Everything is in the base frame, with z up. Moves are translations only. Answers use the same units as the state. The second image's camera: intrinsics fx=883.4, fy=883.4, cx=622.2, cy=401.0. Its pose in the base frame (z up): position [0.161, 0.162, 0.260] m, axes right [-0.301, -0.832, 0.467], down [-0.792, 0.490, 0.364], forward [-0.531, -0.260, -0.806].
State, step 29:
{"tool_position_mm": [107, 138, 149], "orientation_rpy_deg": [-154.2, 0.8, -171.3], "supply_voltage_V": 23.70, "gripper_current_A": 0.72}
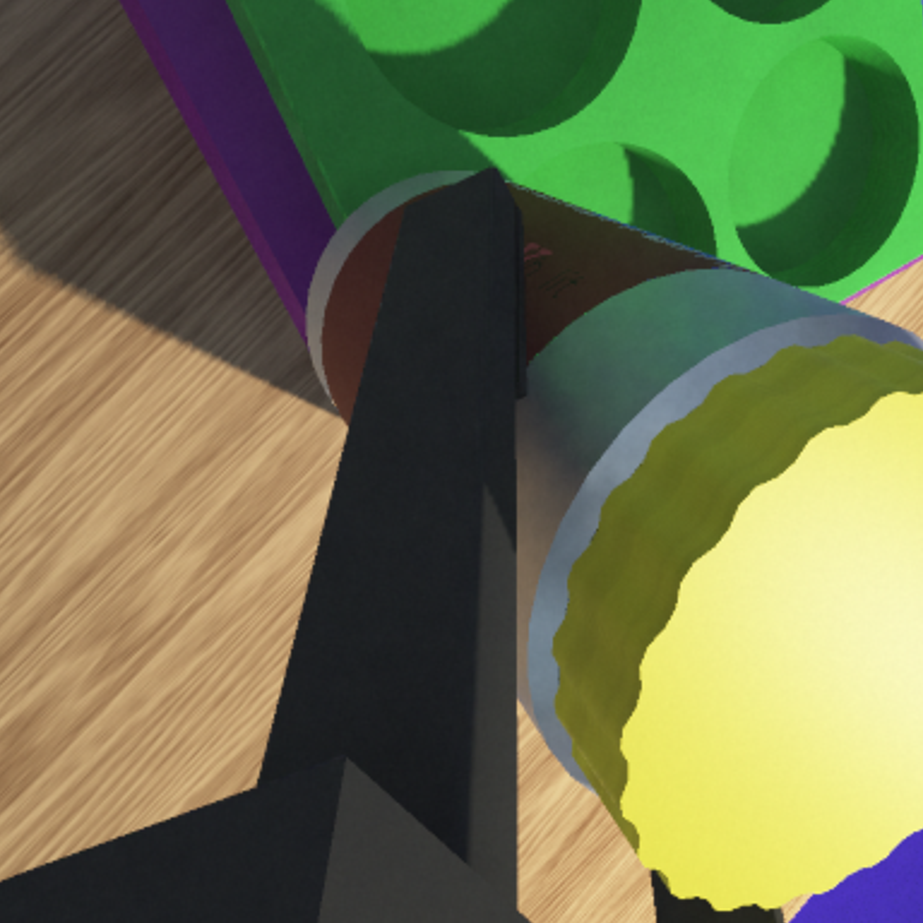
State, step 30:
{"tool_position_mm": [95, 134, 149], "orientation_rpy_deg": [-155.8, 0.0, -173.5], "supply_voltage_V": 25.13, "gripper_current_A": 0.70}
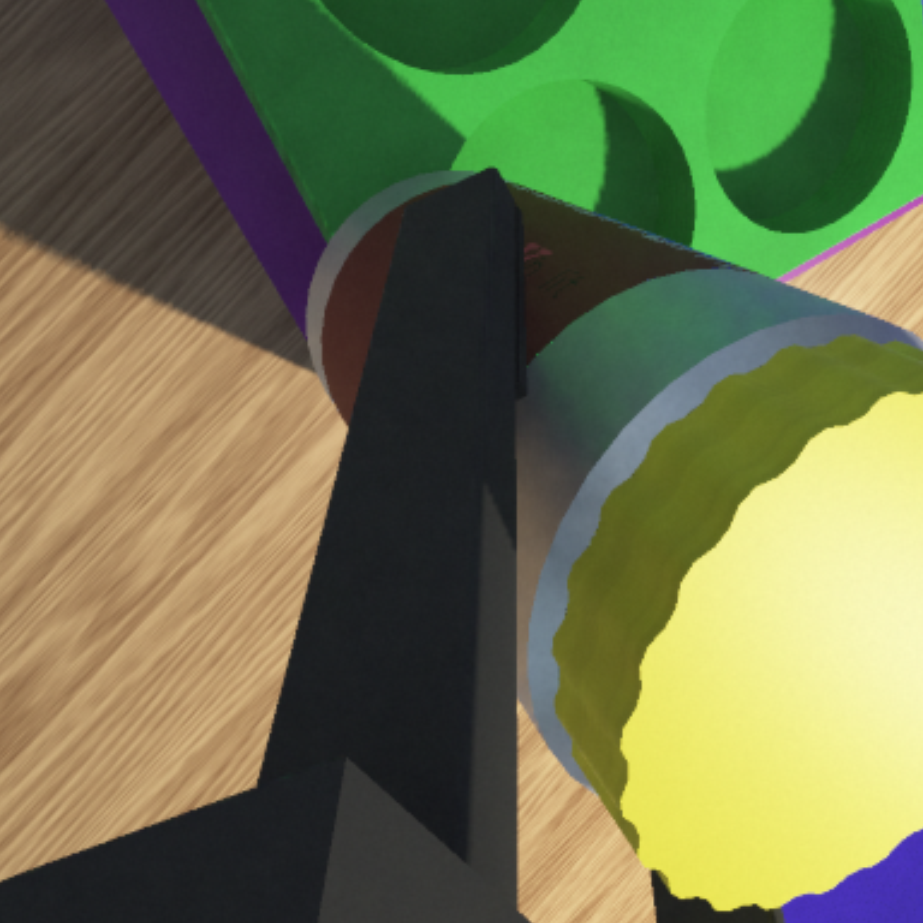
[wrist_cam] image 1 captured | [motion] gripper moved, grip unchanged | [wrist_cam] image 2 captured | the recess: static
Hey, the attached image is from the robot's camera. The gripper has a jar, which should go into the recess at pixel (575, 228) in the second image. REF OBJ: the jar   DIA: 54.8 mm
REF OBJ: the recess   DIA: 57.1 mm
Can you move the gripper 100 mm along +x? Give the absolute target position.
[195, 134, 149]
